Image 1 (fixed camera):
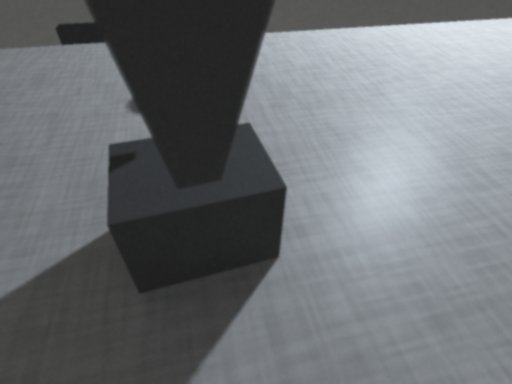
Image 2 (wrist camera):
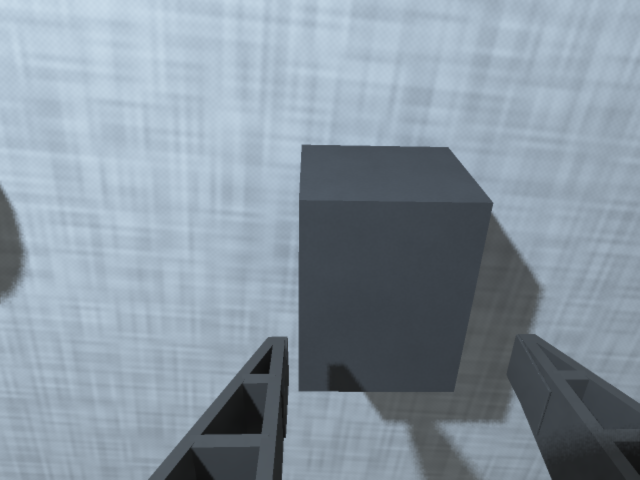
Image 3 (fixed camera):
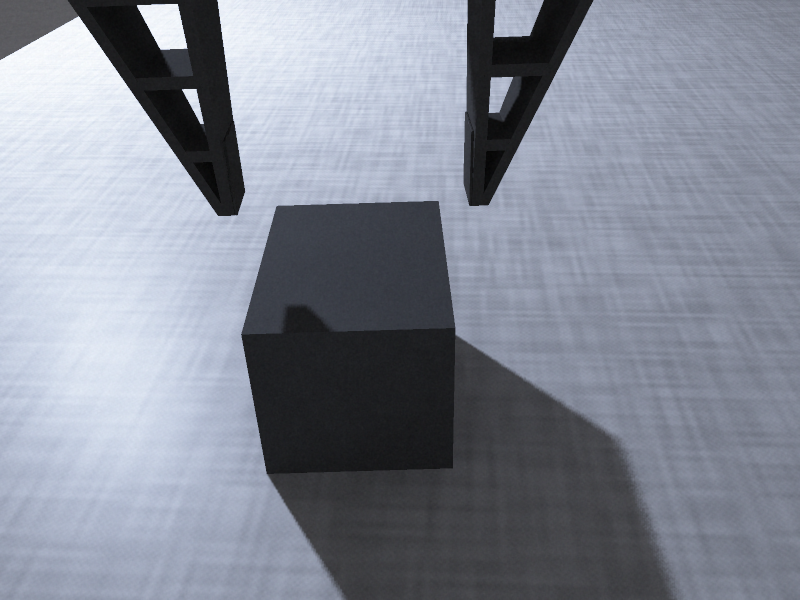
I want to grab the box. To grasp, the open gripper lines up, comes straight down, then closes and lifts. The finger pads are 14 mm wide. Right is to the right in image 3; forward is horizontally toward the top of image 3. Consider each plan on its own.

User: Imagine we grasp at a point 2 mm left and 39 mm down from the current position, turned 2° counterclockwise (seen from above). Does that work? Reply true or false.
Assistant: true

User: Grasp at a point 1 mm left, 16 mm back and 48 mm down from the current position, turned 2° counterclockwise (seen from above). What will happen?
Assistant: It's held firmly, and lifts cleanly.

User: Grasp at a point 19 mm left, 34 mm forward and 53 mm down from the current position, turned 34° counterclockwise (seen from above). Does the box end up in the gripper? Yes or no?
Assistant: No
